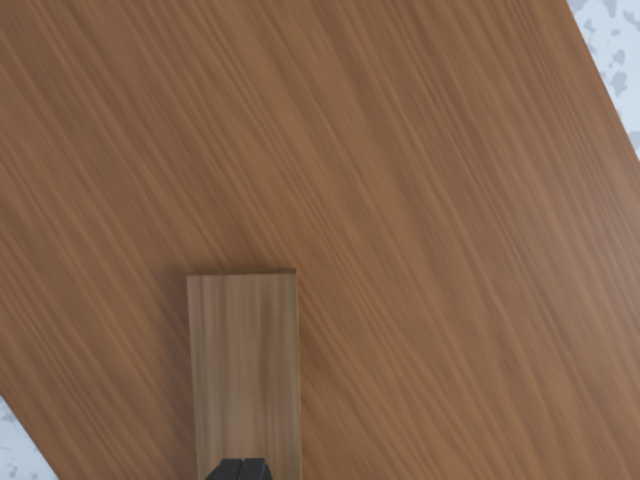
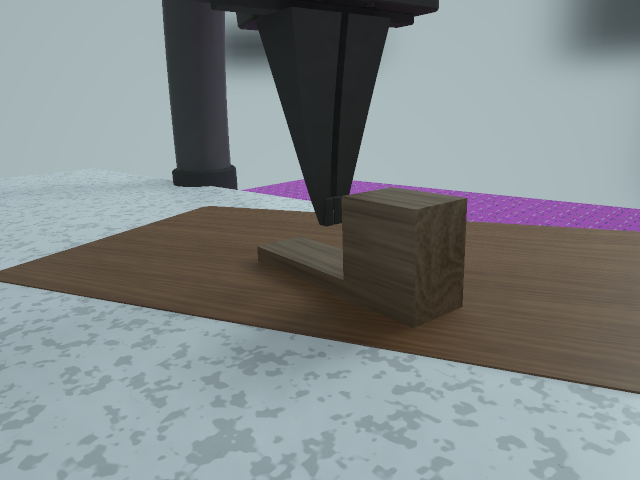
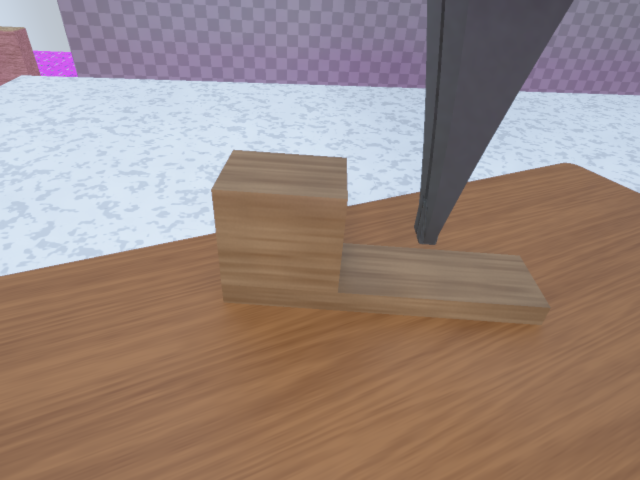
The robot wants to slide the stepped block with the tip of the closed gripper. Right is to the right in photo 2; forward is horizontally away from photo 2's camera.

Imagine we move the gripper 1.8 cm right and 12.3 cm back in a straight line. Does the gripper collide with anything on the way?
Yes.
